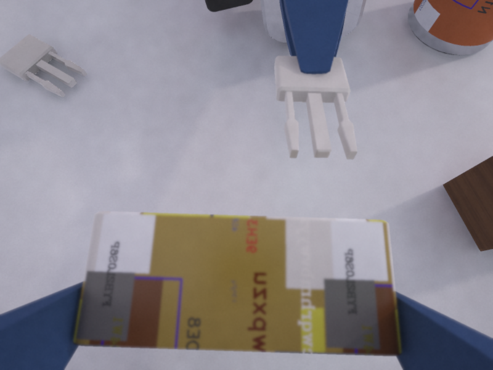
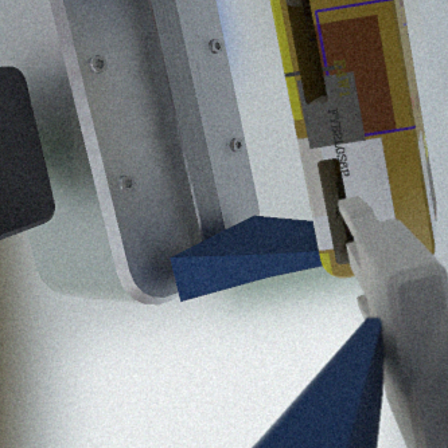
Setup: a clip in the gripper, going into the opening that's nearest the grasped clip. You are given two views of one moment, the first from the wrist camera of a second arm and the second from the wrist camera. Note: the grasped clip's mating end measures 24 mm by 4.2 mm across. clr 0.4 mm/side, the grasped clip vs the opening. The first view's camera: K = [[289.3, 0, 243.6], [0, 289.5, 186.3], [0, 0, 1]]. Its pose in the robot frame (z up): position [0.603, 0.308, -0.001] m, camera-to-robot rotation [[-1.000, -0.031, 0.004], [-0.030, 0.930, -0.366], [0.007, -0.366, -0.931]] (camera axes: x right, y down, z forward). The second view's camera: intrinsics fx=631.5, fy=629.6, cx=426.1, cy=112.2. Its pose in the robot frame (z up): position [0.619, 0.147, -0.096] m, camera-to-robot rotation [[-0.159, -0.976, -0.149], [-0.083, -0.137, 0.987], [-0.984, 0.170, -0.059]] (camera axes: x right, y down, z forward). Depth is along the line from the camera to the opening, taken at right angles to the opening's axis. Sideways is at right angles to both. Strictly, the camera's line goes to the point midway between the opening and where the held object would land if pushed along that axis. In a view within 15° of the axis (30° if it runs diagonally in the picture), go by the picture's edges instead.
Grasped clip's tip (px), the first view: (323, 154)
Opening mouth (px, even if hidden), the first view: (328, 221)
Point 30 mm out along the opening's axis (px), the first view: (323, 125)
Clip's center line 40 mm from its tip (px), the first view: (309, 78)
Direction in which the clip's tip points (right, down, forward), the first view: [-0.02, 0.84, -0.55]
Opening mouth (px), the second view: (337, 212)
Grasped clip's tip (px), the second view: (359, 252)
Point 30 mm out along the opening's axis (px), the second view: (310, 264)
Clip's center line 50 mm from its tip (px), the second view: (436, 384)
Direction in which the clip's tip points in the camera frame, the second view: [-0.28, -0.09, 0.96]
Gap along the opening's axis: 23.3 mm
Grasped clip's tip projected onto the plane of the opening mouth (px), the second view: (372, 213)
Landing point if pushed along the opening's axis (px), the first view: (326, 225)

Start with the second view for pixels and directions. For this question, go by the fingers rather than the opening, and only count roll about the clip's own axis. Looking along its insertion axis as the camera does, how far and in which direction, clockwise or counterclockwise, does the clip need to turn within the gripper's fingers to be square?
It needs to turn 11° clockwise in the fingers.

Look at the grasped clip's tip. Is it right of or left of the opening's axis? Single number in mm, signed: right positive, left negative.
+7.4

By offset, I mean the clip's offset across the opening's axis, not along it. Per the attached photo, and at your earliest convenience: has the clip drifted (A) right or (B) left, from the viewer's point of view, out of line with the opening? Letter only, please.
A

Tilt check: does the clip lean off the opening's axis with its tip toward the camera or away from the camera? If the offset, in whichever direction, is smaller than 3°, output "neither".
Away

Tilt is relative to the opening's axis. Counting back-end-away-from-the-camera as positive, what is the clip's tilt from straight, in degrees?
-11 degrees

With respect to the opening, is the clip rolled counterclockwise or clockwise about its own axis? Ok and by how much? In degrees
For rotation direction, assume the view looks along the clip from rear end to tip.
0°

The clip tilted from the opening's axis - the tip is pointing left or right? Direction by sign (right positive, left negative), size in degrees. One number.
-15

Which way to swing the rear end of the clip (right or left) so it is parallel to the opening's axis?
Left

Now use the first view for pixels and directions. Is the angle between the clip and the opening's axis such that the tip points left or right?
Right

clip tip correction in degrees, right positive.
-6

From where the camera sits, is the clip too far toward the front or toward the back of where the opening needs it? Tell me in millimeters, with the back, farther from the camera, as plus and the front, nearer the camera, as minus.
+7.9 mm

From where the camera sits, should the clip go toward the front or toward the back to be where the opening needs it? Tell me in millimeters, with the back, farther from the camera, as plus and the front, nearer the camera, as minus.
-7.9 mm
